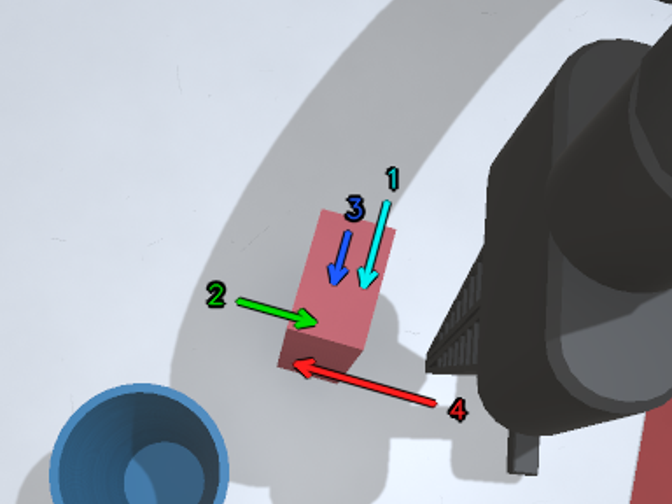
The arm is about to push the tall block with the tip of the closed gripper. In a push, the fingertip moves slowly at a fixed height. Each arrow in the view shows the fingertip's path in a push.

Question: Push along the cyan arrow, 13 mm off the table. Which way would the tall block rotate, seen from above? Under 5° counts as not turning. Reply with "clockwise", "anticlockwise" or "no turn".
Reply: clockwise
